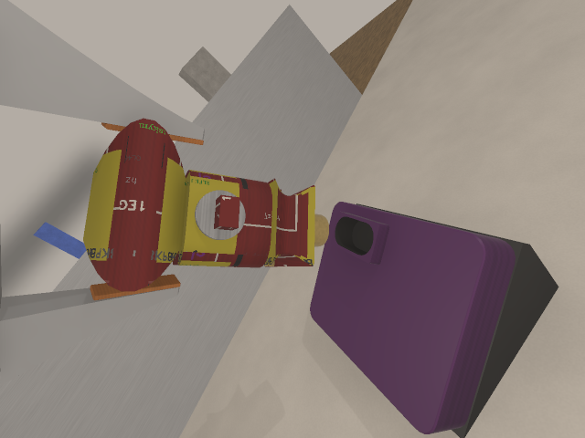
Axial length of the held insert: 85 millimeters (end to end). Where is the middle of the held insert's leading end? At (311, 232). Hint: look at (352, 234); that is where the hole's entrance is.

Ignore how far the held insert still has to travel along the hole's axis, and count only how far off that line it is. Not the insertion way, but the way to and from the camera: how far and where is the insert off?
3.1 mm too close to the camera

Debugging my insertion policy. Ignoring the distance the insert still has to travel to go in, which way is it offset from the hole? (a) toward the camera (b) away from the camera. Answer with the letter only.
a

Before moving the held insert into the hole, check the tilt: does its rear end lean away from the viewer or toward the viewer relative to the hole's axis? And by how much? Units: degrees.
1 degree toward

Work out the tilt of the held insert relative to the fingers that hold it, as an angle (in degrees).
17

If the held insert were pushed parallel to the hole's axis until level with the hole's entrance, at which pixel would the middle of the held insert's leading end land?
(355, 239)

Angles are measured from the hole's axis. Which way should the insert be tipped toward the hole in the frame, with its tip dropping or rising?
dropping

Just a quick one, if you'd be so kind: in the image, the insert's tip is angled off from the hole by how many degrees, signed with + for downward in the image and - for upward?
-3°

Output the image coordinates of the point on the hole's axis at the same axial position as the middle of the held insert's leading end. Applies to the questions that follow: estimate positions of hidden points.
(309, 228)

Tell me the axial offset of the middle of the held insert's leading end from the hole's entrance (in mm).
25.1

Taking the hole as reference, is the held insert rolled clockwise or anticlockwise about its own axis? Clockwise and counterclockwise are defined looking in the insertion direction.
anticlockwise

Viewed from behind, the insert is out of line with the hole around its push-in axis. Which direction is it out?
Counterclockwise

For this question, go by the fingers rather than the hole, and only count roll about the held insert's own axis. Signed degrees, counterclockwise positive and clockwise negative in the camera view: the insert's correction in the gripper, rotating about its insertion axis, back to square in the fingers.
-29°

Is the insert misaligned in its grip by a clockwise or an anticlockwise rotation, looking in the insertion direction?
Anticlockwise

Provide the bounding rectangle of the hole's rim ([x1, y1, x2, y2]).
[335, 216, 373, 254]

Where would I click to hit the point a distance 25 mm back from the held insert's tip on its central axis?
(260, 227)

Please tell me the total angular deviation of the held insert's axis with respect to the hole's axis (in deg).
3
